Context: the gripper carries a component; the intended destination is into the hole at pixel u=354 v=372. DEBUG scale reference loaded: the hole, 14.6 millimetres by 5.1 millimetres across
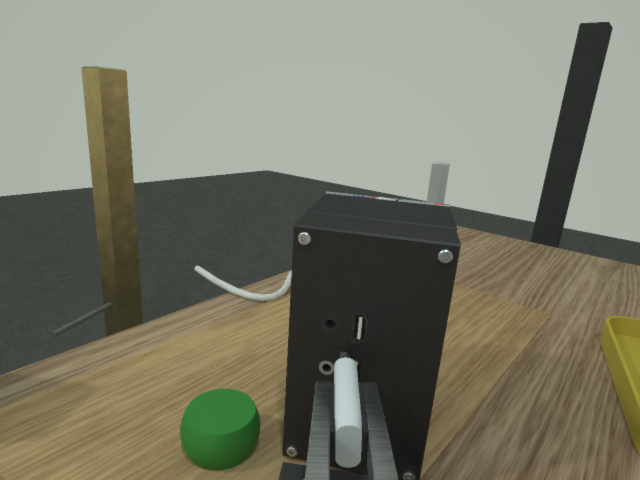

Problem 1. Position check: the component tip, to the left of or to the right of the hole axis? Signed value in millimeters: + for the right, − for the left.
-5.5
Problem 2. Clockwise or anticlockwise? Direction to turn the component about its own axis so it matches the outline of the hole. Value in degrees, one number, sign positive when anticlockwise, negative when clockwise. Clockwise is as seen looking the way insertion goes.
-4
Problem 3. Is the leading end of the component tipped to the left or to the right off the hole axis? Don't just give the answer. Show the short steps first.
Leading end at (344, 364)
30 mm back along its center line: (346, 409)
If it were straight, that would be at (332, 405)
The difference has a component of 14.5 px to the right
At about 2.55 px/mm, that's 14.5 / 2.55 = 5.7 mm
Its tail end leans asin(5.7 / 30) = 11° that way, so its leading end points to the left
Answer: left
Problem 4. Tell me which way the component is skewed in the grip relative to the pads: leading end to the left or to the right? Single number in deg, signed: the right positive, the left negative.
0
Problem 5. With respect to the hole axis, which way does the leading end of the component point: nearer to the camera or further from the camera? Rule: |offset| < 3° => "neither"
neither
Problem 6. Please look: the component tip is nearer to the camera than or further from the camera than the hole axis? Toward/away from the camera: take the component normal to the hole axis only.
nearer
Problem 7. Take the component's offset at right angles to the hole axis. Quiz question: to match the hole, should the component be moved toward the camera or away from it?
Away from it
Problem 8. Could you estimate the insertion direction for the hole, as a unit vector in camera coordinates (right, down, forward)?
[0.22, -0.29, 0.93]
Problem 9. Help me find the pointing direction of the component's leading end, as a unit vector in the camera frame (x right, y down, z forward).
[0.03, -0.34, 0.94]
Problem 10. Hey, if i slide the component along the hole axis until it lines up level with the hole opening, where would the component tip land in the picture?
(345, 361)
